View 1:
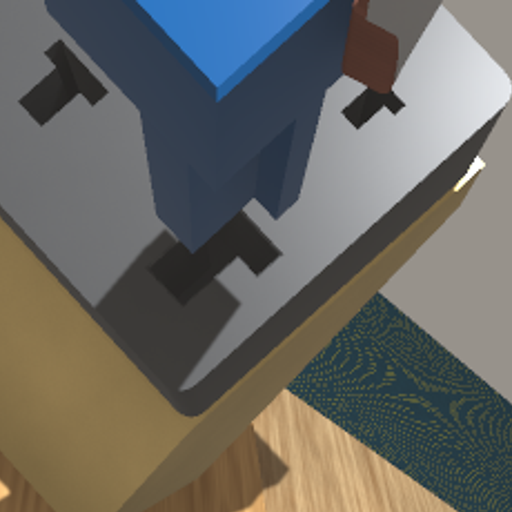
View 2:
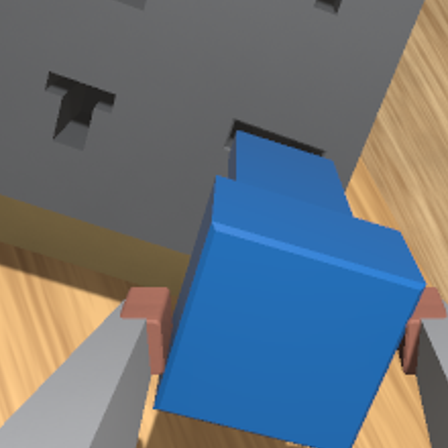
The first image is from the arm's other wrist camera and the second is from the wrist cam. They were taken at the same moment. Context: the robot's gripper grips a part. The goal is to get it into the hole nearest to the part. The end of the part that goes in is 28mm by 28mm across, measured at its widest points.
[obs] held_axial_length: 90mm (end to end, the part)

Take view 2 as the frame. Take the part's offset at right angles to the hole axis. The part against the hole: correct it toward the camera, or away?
away
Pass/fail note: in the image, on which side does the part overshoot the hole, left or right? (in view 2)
Right
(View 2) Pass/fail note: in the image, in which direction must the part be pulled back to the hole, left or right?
Left
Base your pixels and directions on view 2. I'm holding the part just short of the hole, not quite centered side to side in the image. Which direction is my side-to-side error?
Rightward.
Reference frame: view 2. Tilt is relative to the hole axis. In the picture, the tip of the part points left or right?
left
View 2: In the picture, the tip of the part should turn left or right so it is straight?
right
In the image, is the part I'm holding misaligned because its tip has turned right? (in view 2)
No
